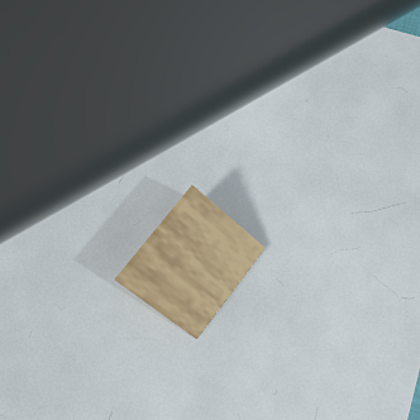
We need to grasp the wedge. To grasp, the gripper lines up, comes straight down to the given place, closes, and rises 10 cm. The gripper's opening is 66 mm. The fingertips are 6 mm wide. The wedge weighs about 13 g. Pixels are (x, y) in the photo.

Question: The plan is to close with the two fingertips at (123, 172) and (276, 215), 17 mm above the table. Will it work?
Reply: No
